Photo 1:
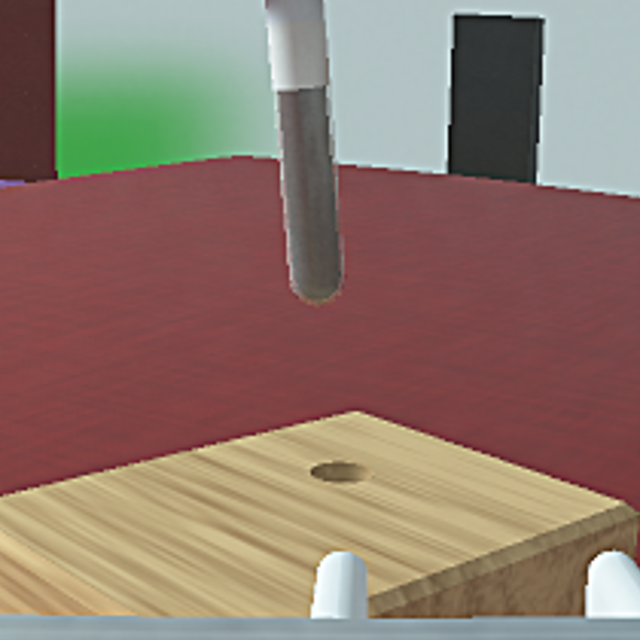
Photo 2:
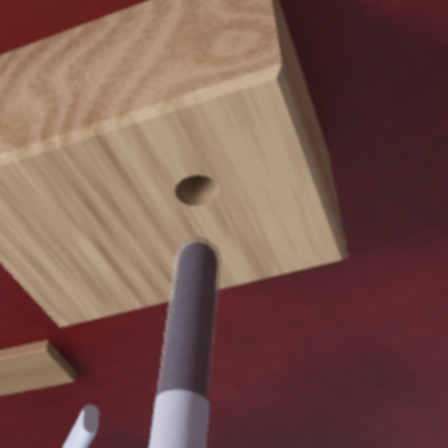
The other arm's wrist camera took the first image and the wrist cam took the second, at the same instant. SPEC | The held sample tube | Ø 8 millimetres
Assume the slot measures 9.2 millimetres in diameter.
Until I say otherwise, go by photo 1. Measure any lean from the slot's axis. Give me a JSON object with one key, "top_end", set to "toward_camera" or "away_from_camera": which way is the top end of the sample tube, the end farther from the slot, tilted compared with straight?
{"top_end": "toward_camera"}
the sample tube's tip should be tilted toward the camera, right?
yes
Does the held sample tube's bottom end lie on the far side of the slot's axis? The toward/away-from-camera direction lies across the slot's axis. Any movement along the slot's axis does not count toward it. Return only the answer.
Yes
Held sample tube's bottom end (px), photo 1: (319, 304)
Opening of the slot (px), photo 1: (341, 472)
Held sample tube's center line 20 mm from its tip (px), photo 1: (308, 169)
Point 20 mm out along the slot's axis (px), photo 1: (345, 337)
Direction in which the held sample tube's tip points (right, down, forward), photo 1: [0.08, 0.92, 0.38]
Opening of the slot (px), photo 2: (197, 191)
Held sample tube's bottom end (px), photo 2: (200, 243)
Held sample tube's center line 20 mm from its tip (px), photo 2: (189, 337)
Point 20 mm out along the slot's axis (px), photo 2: (199, 266)
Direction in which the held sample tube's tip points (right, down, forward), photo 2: [0.11, -0.77, 0.63]
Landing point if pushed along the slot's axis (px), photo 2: (196, 155)
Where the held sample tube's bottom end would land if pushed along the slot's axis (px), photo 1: (316, 451)
